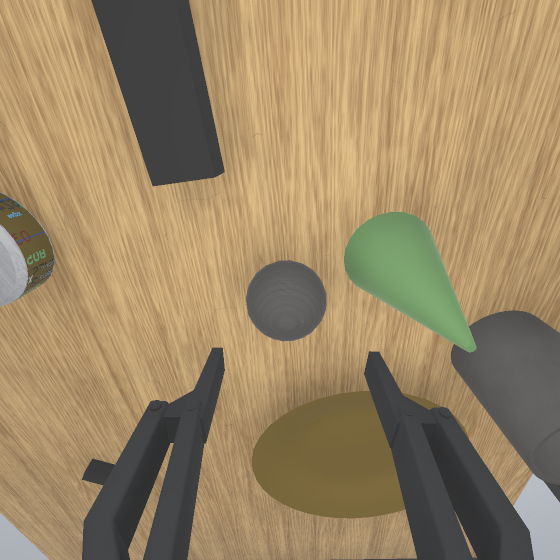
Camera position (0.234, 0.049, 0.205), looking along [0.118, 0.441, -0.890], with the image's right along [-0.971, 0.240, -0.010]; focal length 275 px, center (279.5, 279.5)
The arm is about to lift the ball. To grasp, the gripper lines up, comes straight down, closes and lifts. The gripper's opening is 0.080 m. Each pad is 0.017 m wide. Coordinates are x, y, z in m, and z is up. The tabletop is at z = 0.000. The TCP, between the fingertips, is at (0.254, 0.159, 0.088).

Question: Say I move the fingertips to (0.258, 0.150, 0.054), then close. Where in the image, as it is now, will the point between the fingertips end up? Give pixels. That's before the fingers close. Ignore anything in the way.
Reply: (284, 316)

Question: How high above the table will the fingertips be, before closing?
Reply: 0.054 m

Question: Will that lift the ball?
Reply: No

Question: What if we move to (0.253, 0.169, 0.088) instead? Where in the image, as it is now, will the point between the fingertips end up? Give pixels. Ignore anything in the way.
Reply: (300, 373)

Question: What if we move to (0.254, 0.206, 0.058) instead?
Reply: (307, 378)

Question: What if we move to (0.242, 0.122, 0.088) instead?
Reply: (302, 302)

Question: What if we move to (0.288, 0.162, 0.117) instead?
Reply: (229, 420)

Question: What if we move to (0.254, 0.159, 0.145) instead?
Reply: (301, 470)

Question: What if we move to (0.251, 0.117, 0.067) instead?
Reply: (281, 278)

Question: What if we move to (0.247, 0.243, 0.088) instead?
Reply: (330, 449)

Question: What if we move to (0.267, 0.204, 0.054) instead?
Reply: (289, 375)
